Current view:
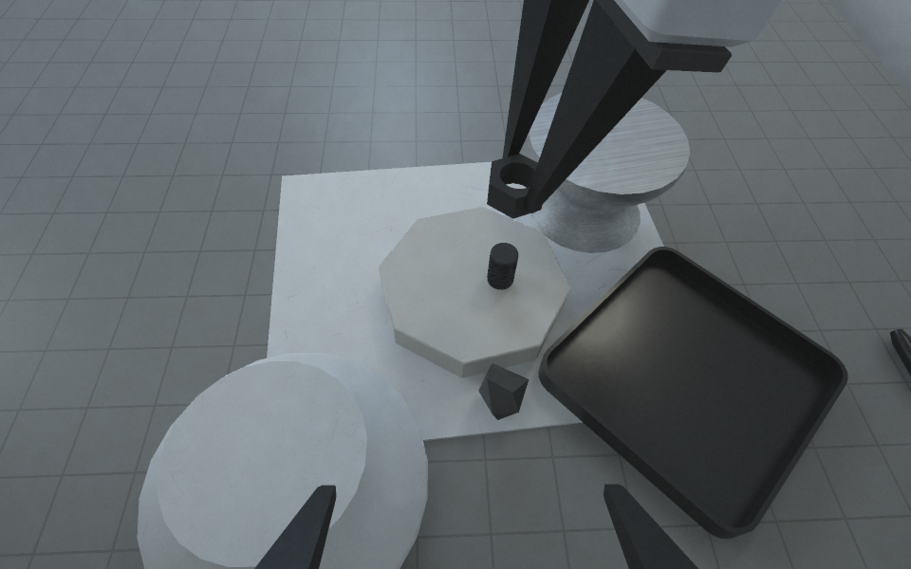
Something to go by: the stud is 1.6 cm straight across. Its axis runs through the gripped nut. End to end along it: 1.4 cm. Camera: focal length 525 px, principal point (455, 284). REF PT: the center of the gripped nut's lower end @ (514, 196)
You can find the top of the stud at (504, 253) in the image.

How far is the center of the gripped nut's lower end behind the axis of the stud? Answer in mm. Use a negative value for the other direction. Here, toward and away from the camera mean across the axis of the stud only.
0.1
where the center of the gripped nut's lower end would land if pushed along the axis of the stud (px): (505, 252)
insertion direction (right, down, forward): [-0.03, 0.57, 0.82]
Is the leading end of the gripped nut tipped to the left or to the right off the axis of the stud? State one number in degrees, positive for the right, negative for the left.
0.1
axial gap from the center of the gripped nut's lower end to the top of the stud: 43.9 mm
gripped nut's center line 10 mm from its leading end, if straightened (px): (517, 181)
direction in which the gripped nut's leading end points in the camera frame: [-0.02, 0.57, 0.82]
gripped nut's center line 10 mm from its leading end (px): (517, 181)
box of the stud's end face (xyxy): [491, 242, 517, 263]
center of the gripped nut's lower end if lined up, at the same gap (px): (514, 196)
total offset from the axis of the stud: 0.3 mm
